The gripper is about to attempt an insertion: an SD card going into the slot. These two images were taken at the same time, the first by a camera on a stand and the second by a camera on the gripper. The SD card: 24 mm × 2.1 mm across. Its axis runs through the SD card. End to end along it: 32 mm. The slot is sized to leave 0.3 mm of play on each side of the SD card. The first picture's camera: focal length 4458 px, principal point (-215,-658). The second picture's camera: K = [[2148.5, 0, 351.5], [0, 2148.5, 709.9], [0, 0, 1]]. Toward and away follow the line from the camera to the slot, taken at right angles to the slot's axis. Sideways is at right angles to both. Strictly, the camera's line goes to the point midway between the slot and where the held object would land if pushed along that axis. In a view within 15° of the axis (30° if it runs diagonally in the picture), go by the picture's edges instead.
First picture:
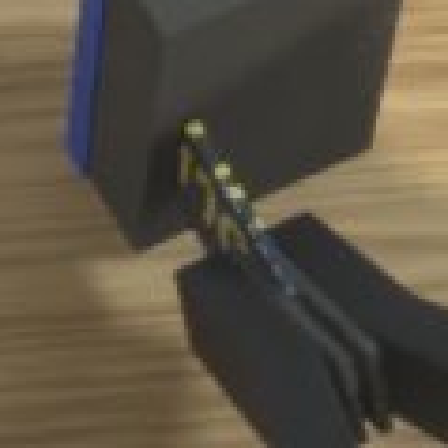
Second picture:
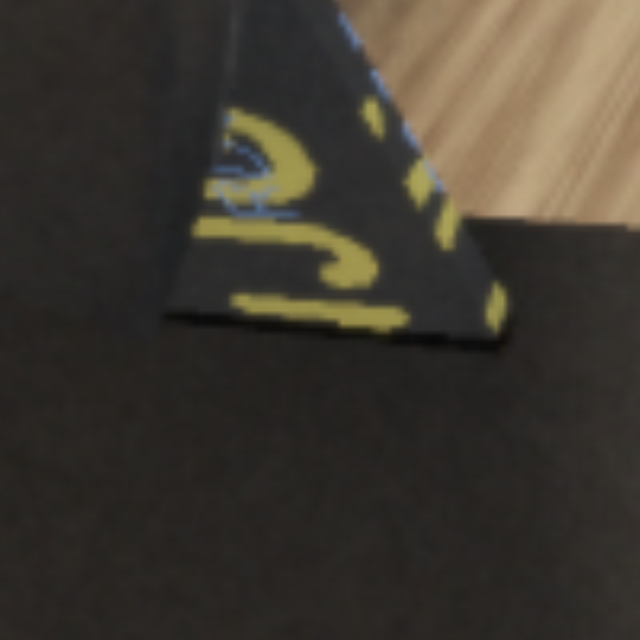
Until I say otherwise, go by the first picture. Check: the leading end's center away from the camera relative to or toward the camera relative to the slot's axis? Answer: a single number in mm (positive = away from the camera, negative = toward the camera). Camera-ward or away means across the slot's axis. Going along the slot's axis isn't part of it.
-0.2

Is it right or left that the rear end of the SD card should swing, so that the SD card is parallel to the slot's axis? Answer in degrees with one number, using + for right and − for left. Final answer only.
0.1
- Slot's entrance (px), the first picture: (185,157)
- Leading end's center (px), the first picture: (184,158)
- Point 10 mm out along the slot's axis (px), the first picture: (217,210)
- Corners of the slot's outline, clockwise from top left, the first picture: (183,122), (198,115), (186,192), (172,199)
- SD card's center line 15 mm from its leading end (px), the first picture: (233,238)
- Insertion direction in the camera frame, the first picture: [-0.44, -0.70, 0.56]
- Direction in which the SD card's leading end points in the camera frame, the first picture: [-0.44, -0.70, 0.56]
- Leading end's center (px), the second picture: (308,306)
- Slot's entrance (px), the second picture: (307,310)
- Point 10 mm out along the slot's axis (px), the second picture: (234,210)
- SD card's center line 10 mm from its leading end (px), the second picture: (235,206)
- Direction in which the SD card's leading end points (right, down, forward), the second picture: [0.36, 0.36, 0.86]
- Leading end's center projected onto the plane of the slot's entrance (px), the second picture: (309,308)
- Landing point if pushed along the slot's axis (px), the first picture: (184,157)
